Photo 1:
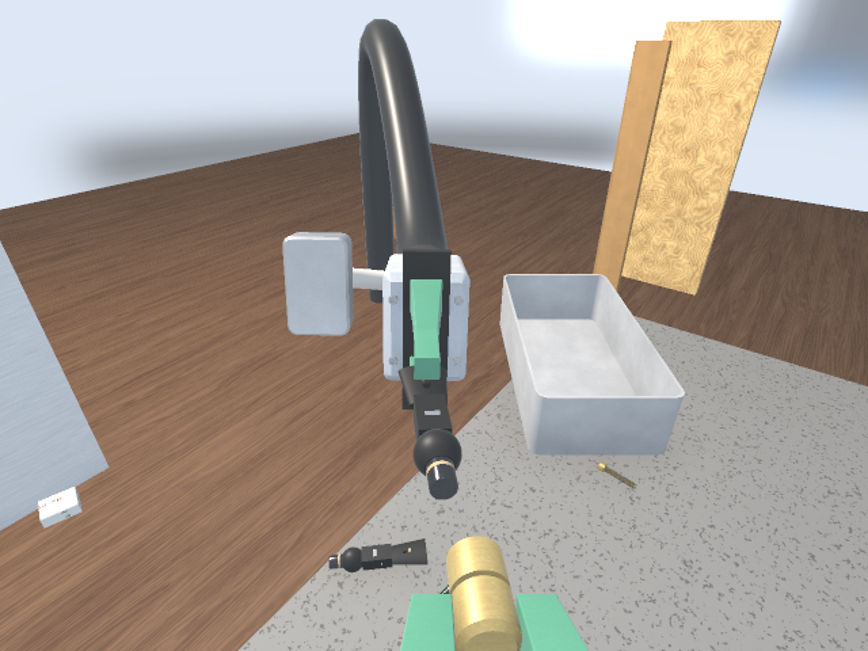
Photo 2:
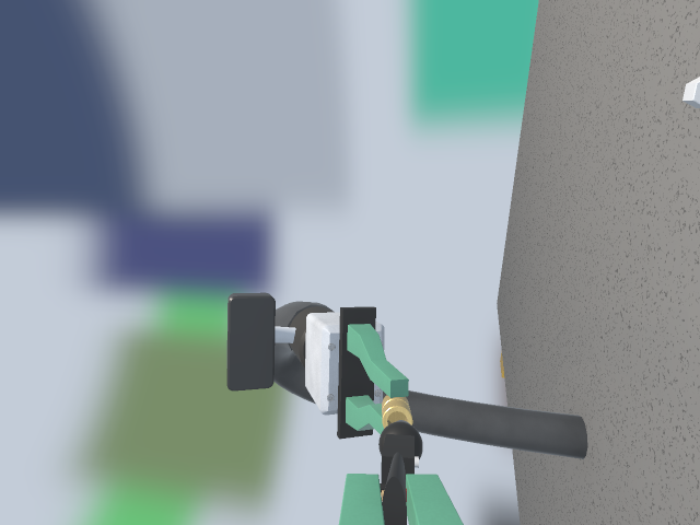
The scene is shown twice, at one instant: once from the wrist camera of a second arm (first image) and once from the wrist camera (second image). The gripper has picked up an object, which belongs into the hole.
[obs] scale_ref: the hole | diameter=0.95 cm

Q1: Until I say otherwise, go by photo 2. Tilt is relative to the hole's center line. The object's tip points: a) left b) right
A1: b

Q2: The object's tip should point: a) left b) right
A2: a

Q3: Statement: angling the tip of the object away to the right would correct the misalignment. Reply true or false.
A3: false

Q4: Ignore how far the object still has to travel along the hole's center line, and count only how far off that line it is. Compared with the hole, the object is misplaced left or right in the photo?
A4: Right

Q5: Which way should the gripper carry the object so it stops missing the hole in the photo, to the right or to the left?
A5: It should carry it to the left.

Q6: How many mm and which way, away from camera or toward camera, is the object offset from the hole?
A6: 5.4 mm toward the camera.

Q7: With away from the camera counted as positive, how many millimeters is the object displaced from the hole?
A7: -5.4 mm

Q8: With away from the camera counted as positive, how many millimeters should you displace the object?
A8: 5.4 mm

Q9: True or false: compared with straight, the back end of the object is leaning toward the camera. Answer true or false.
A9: true

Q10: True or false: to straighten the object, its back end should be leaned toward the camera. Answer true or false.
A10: false
